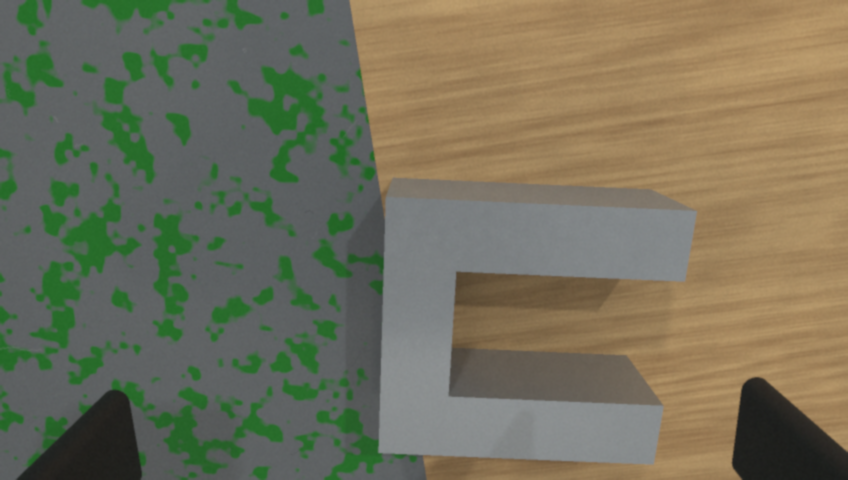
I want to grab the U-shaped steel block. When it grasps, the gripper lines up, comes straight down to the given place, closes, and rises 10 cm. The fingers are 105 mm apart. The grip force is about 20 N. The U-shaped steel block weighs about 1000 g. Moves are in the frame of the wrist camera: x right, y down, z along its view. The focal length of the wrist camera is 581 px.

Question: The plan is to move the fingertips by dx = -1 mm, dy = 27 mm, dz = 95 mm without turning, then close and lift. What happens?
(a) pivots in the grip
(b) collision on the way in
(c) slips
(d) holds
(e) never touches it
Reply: b

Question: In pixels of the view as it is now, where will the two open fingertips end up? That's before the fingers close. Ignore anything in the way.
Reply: [273, 419] and [581, 414]
